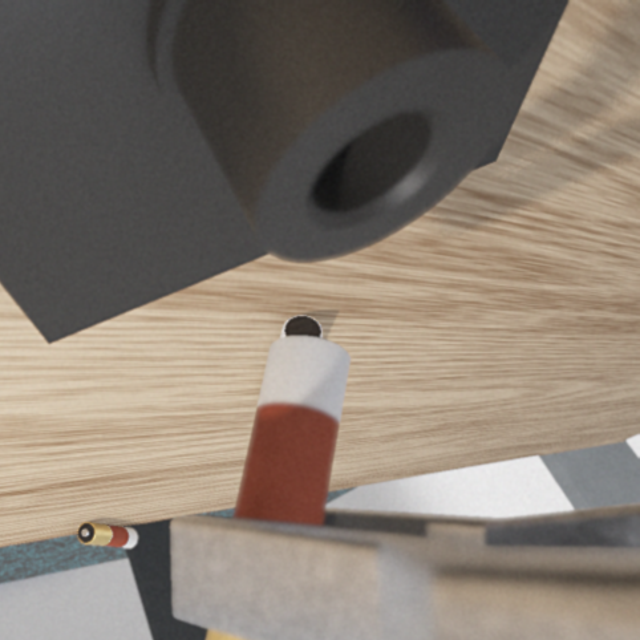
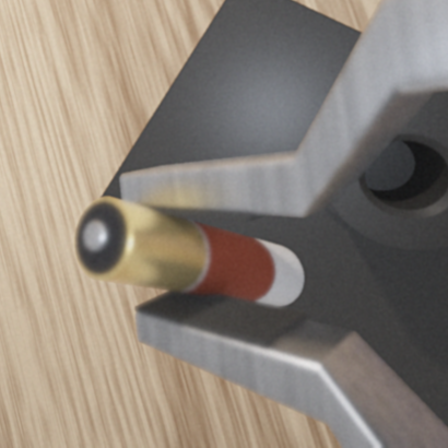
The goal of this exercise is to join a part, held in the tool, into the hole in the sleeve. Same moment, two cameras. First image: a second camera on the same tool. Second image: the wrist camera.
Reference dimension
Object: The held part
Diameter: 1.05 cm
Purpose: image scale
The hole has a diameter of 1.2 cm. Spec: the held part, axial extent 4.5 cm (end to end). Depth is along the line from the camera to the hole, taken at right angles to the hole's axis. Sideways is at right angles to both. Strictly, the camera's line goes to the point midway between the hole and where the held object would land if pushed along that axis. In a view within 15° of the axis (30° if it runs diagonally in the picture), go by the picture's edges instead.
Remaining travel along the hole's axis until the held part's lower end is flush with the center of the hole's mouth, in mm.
3.8 mm
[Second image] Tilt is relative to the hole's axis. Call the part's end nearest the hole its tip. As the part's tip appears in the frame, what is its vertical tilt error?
Tip tilted down
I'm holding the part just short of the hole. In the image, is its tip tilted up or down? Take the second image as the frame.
Down
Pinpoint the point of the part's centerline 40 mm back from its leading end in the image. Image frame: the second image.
(121, 241)
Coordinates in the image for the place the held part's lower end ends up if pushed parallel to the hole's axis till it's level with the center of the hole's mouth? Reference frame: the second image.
(274, 268)
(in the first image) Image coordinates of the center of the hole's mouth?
(376, 175)
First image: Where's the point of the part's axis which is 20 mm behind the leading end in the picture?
(282, 493)
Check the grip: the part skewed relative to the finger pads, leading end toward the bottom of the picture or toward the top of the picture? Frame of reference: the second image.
Down
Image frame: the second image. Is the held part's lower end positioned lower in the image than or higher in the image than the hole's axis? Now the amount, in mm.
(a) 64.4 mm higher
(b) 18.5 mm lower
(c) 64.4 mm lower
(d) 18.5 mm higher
b
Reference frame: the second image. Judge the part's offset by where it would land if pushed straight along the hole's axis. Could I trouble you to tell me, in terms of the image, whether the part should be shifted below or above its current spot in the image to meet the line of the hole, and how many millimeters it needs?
Above, 18.5 mm
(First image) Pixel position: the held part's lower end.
(309, 352)
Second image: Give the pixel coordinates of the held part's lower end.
(274, 274)
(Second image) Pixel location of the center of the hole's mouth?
(408, 176)
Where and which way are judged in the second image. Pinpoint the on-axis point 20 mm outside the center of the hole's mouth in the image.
(446, 194)
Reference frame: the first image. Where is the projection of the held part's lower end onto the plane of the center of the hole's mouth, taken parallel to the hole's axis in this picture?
(297, 329)
